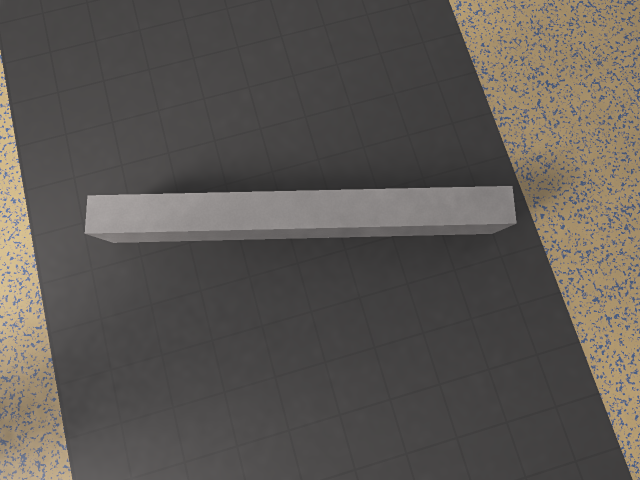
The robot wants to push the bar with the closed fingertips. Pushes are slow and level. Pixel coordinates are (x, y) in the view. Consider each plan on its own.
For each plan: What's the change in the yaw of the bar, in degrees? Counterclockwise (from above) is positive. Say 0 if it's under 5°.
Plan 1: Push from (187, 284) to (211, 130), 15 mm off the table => -34
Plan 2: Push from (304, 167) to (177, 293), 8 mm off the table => 24
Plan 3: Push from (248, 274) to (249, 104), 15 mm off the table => -42
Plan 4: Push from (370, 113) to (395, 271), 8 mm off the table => -26
